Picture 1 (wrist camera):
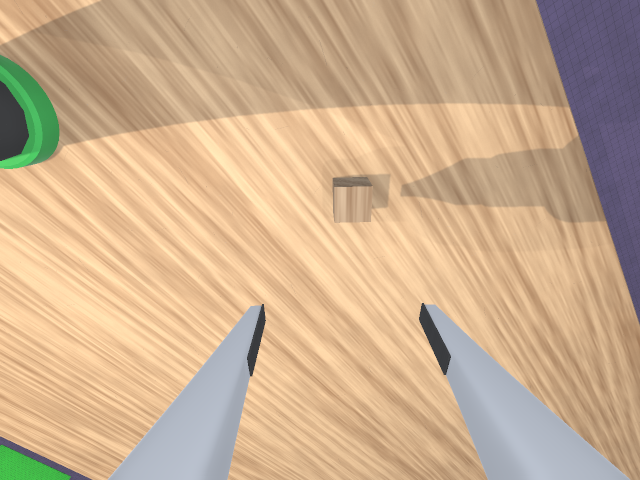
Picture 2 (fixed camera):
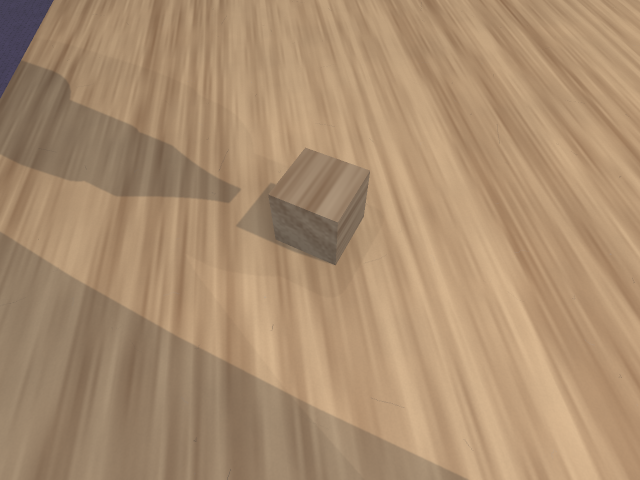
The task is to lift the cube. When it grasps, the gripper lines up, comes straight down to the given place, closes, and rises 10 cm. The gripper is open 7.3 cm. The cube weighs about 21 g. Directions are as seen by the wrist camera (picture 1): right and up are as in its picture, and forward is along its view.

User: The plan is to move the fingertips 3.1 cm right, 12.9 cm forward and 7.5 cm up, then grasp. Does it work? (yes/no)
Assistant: yes

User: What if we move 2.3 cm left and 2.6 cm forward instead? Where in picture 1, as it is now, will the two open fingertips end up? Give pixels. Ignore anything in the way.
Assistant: (233, 300) and (362, 299)

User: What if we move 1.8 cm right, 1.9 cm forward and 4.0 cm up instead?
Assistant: (305, 229) and (441, 228)
